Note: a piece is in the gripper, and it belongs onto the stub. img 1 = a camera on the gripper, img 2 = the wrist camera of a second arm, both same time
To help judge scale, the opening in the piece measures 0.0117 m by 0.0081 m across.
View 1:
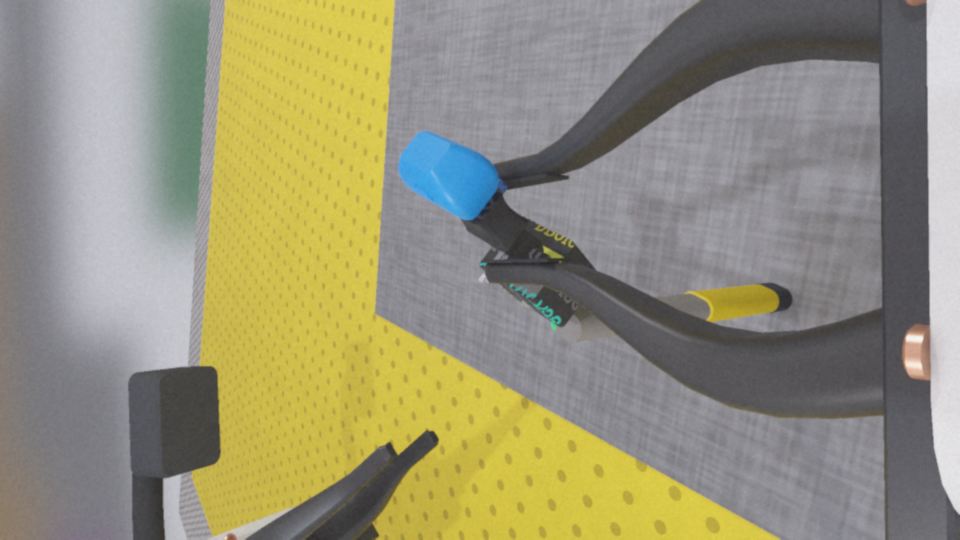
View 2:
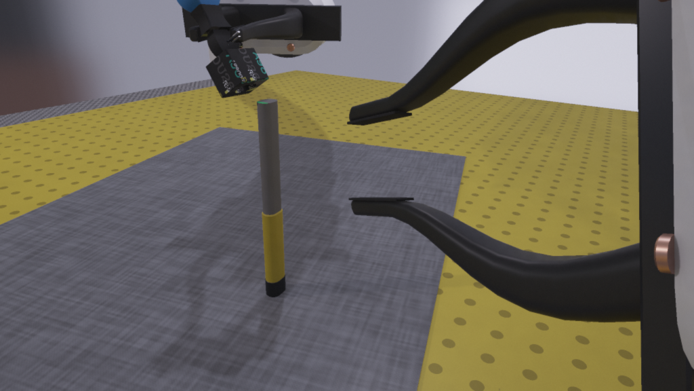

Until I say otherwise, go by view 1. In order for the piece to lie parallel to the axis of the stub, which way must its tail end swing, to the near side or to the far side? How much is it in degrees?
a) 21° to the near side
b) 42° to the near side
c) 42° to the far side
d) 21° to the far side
d

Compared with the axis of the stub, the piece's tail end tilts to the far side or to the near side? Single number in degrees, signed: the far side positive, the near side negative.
-21

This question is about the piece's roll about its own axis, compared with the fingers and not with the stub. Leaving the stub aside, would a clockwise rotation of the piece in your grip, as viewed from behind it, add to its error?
Yes

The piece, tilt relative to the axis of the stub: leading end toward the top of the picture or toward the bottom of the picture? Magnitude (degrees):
28° down

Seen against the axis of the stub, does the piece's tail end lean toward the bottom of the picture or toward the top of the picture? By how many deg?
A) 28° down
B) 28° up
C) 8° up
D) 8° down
B

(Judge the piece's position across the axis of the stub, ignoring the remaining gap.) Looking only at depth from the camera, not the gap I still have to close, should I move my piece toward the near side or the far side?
Toward the far side.
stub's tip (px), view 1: (565, 324)
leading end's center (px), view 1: (554, 285)
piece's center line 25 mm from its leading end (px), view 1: (504, 233)
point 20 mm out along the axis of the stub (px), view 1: (505, 333)
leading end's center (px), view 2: (245, 88)
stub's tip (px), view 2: (267, 101)
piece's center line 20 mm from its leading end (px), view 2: (225, 48)
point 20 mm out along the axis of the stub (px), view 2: (265, 56)
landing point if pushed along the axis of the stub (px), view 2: (246, 99)
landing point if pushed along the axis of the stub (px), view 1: (569, 284)

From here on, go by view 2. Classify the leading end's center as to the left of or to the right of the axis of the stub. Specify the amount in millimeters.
9.4 mm left

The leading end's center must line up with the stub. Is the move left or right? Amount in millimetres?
9.4 mm right

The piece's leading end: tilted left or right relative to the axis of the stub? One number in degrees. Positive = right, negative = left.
24

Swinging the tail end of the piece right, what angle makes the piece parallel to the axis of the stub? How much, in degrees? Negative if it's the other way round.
24

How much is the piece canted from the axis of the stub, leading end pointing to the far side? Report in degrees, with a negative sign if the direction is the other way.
-25

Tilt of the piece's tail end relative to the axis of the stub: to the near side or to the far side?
far side
